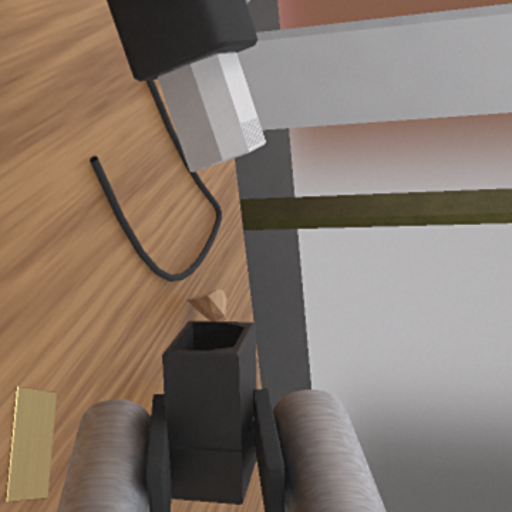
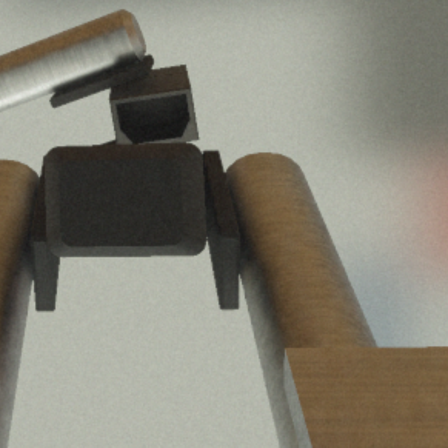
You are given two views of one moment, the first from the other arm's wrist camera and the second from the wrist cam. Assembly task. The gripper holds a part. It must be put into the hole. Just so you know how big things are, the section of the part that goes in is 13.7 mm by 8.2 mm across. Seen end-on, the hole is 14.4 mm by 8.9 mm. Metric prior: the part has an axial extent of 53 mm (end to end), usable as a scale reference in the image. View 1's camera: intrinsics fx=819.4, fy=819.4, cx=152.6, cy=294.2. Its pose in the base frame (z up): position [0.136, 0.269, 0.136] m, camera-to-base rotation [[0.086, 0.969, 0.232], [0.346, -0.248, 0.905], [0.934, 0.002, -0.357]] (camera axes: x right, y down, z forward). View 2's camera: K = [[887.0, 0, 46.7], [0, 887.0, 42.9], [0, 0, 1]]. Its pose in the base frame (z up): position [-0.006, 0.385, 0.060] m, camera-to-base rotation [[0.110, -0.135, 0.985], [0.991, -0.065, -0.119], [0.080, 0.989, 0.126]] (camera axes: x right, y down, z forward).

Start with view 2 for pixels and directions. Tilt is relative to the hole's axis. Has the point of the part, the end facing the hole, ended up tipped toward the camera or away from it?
Away from it
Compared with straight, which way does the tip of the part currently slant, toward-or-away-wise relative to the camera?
Away from the camera
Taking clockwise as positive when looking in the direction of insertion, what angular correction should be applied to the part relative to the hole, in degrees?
-6°
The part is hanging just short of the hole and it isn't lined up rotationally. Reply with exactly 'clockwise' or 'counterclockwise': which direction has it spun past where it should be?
clockwise
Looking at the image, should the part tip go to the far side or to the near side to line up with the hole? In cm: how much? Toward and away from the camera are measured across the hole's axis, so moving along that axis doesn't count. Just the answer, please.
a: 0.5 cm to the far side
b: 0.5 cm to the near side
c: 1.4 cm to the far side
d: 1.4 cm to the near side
b
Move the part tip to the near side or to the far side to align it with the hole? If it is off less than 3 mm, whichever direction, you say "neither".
Near side
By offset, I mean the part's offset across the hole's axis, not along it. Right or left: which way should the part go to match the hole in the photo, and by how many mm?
Right, 2 mm
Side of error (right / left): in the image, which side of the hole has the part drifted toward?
Left
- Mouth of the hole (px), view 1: (211, 335)
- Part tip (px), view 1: (231, 157)
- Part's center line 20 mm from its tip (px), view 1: (184, 17)
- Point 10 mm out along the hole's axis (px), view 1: (208, 272)
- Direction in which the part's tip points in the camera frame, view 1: [0.34, 0.93, 0.16]
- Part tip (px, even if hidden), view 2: (144, 186)
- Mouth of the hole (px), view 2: (154, 119)
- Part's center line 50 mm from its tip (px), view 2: (122, 201)
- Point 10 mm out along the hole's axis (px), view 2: (154, 133)
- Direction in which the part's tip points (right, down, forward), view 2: [0.16, 0.12, 0.98]
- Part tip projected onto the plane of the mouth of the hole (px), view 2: (144, 142)
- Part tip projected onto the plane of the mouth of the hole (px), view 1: (236, 342)
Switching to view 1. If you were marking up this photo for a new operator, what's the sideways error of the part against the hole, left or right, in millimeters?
Right, 4 mm
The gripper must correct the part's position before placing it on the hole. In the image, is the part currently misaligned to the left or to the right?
To the right
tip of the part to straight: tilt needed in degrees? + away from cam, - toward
+3°
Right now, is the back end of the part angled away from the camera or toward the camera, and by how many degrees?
Away from the camera, 3 degrees
